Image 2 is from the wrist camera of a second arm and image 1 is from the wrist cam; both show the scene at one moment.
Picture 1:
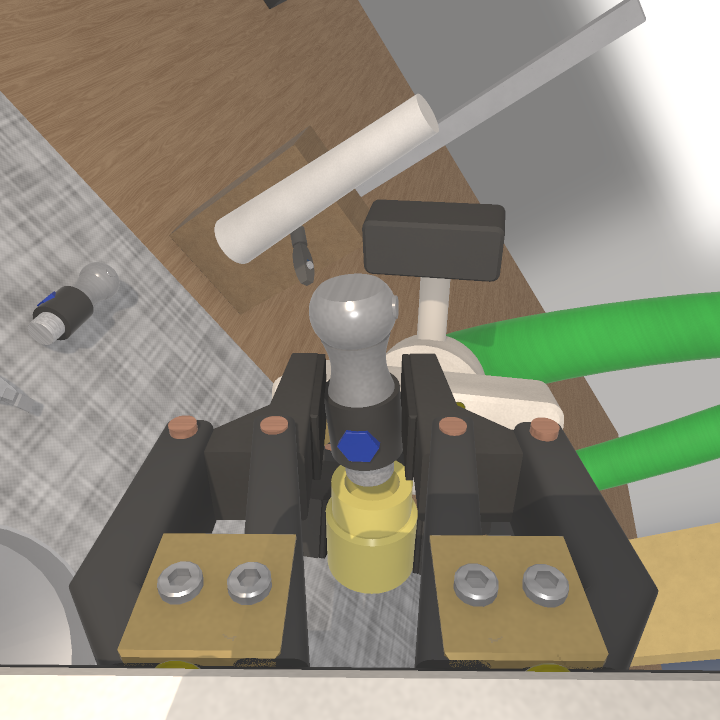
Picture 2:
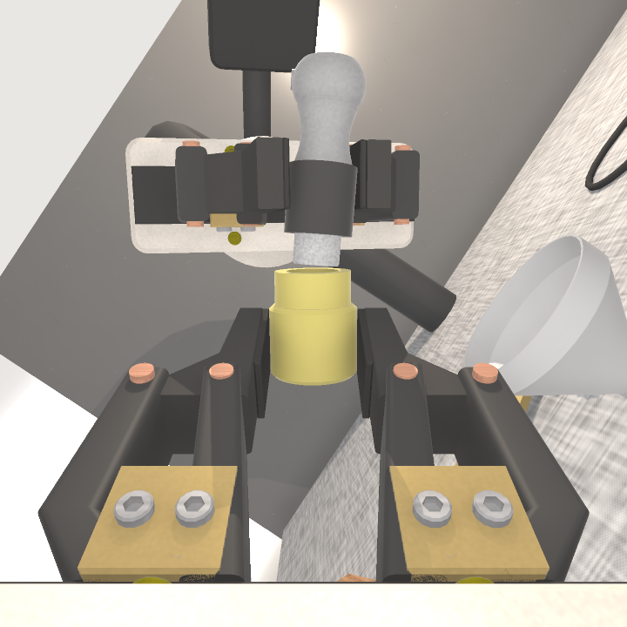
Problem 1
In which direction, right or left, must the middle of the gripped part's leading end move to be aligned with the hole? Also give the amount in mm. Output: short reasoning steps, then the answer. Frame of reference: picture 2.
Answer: Tip at [315, 264], hole at [312, 270]
Gap along the axis ≈ 1.5 mm
Pushed straight in, it lands at [315, 271]
Its miss has a component of 3.3 px right
Scale that way ≈ 4.18 px/mm
Offset = 3.3 / 4.18 = 0.8 mm
=> Left, 0.8 mm
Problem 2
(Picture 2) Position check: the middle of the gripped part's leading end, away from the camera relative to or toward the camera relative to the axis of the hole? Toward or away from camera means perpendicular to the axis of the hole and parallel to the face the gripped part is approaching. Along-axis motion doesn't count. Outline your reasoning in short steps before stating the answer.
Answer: Picture 2: tip at [315, 264], hole at [312, 270]
Picture 1: tip at [370, 470], hole at [372, 481]
Let g be the gap along the axis, d the offset away from picture 2's camera, and s the offset to the right in picture 2
s ≈ 0.8 mm
In picture 2 it looks 1.4 mm out along the axis: 1.0 g + 0.08 d = 1.4
In picture 1 it looks 2.4 mm out along the axis: 0.75 g - 0.65 d + 0.12 s = 2.4
Solving: g = 1.5 mm, d = -1.8 mm
=> Toward
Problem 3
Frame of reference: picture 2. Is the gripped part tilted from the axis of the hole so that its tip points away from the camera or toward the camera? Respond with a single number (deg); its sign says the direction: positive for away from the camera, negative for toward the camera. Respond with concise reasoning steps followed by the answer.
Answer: If it were straight, the gripped part would be seen about 86° from end-on
It's seen about 88° from end-on
Its rear end leans 88 - 86 = 2° away from the camera, so its tip points toward the camera
=> -2
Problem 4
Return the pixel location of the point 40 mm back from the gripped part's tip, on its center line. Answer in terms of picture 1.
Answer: [353, 313]
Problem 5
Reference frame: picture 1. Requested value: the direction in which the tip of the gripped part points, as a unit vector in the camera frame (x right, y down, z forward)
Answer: [0.09, 0.85, 0.51]
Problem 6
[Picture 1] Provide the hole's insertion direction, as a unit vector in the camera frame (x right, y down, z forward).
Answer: [0.00, 0.87, 0.50]
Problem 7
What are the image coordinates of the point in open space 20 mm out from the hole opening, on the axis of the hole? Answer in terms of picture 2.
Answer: [311, 185]
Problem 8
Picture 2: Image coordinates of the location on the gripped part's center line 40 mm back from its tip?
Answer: [328, 88]
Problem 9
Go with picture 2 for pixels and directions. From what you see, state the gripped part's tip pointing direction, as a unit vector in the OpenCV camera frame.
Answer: [-0.07, 0.99, 0.13]
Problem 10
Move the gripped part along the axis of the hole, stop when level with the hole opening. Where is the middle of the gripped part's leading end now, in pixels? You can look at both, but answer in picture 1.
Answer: [370, 475]
